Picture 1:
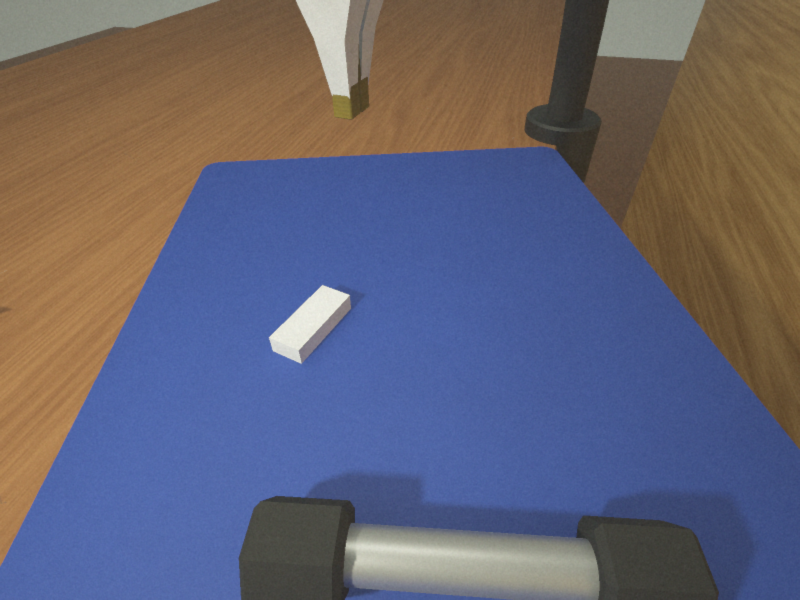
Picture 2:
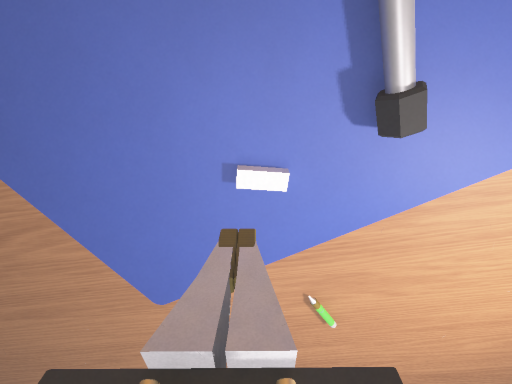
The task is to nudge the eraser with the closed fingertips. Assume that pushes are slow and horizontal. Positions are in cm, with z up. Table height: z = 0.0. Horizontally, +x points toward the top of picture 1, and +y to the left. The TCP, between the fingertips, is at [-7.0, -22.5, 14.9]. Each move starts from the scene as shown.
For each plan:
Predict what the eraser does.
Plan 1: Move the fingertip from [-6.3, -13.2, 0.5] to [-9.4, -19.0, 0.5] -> It slides, and turns counterclockwise by about 50° (seen from above).
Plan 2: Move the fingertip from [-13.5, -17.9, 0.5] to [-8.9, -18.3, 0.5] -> It slides along with almost no turn.
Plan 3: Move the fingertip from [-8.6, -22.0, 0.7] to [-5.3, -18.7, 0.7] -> It slides, and turns counterclockwise by about 35° (seen from above).
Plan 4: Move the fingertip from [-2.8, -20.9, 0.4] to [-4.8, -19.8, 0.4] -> It slides along with almost no turn.
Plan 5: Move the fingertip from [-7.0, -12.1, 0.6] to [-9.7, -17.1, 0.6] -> It slides, and turns counterclockwise by about 20° (seen from above).
